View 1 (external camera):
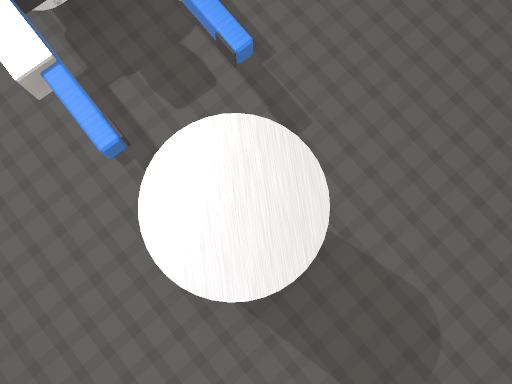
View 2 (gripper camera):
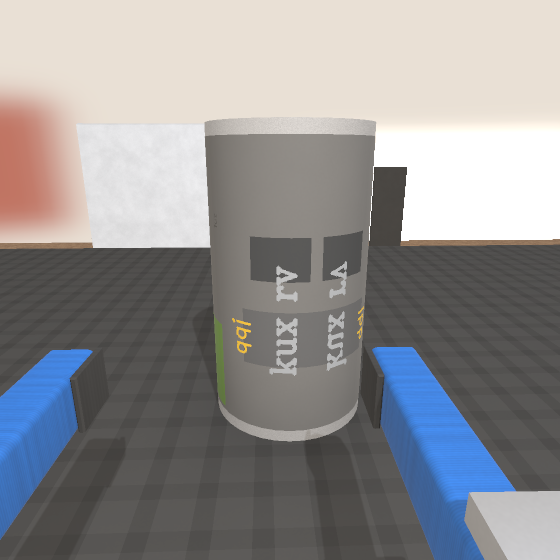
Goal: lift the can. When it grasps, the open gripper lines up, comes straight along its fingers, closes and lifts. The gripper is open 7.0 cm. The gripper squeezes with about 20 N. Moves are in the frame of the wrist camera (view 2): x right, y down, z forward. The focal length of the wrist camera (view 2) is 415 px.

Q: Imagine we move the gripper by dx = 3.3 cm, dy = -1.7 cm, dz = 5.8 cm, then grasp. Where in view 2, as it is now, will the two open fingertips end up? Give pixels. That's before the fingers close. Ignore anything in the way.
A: (245, 299) and (414, 298)

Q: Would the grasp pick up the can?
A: No
